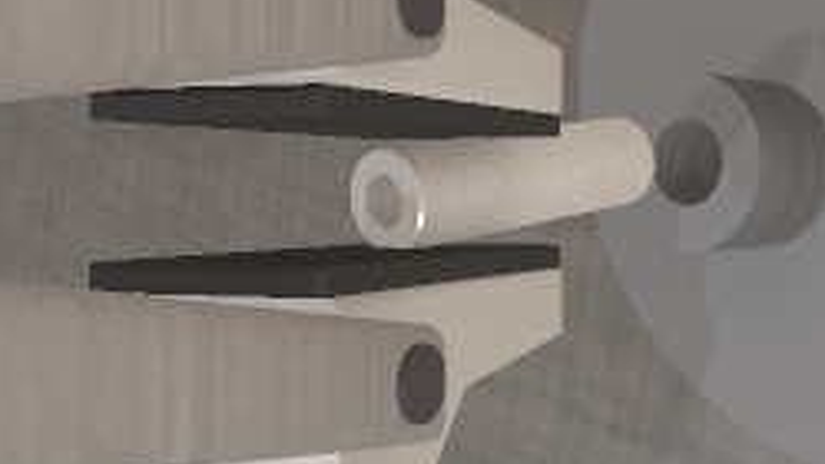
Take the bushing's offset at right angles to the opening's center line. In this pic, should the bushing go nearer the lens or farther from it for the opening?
Nearer

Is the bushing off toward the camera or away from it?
away

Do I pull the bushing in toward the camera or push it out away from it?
Pull it in toward the camera, 1 mm.

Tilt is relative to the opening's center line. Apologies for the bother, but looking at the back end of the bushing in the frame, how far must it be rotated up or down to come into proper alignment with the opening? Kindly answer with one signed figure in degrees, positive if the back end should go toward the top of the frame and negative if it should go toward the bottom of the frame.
+7°

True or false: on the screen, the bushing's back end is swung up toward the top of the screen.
False

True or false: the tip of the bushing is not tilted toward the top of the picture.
False
